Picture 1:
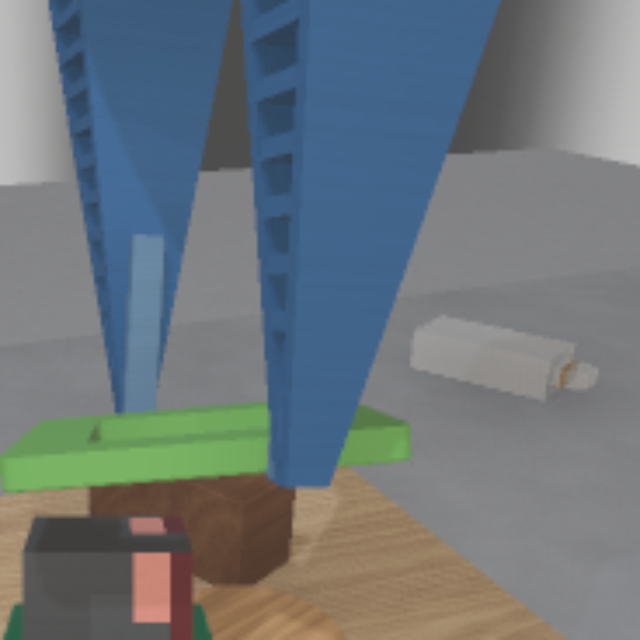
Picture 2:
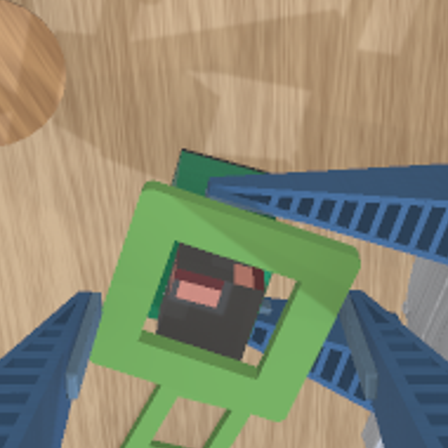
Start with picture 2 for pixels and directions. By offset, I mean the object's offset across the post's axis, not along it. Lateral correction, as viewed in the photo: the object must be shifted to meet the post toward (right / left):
Left

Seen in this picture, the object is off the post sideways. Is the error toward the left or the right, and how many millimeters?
Toward the right, 2.2 mm

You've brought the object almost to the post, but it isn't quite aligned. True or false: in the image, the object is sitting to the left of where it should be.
False

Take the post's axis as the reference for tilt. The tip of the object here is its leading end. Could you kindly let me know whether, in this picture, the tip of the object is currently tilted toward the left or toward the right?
The tip is tilted toward the right.

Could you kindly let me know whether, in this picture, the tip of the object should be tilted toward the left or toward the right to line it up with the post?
The tip should be tilted toward the left.

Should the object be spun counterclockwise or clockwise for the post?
Counterclockwise

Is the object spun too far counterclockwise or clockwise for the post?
Clockwise

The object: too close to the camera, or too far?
Too close

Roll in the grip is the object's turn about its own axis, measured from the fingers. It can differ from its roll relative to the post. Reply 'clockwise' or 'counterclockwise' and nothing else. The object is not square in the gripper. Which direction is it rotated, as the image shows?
clockwise

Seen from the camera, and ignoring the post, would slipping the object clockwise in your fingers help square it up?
No

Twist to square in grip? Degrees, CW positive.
-19°

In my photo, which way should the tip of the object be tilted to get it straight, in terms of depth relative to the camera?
Away from the camera
